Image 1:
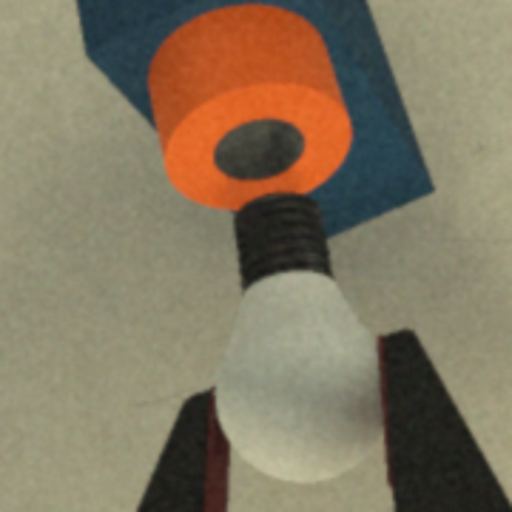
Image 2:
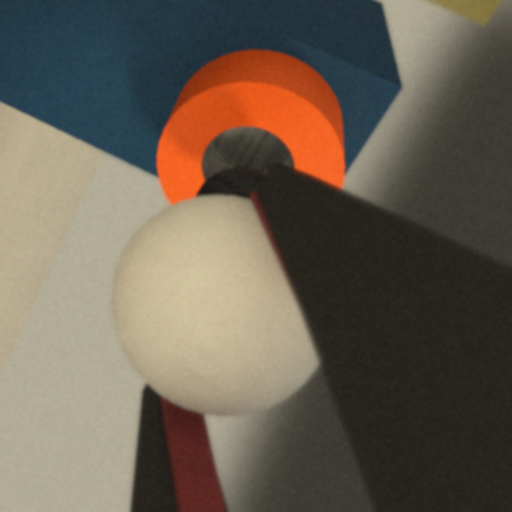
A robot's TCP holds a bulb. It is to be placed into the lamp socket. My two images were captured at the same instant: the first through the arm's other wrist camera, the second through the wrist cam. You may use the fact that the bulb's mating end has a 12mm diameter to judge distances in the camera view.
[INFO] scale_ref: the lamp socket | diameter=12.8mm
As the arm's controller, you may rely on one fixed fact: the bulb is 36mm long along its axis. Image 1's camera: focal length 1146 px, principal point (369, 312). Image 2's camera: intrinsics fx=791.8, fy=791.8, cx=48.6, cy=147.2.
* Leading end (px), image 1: (277, 214)
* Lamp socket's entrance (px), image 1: (259, 150)
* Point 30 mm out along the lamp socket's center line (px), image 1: (308, 335)
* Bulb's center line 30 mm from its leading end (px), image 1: (310, 427)
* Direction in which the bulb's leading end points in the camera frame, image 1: [-0.17, -0.88, 0.44]
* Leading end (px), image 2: (241, 208)
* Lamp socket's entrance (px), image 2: (247, 168)
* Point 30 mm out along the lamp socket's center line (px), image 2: (223, 287)
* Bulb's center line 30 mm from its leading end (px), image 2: (213, 325)
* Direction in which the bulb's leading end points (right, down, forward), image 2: [0.30, -0.30, 0.90]
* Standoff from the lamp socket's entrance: 11.4 mm
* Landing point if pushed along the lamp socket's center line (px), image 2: (248, 169)
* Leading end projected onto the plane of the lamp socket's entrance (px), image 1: (259, 149)
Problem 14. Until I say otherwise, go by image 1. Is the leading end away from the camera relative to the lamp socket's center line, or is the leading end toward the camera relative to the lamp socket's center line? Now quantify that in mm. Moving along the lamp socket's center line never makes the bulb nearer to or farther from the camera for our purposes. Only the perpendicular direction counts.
Toward, 0.3 mm
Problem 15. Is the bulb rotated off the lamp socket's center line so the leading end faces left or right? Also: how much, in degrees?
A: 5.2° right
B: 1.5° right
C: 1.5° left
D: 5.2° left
A
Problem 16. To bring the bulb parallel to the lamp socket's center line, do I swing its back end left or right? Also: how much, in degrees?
Right, 5.2°
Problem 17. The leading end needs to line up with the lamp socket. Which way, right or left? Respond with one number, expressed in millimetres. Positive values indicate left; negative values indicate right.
+0.1
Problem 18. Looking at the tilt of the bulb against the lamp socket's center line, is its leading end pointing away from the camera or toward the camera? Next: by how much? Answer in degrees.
Toward, 4.2°
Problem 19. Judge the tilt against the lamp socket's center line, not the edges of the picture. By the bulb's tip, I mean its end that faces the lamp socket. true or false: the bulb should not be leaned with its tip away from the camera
false
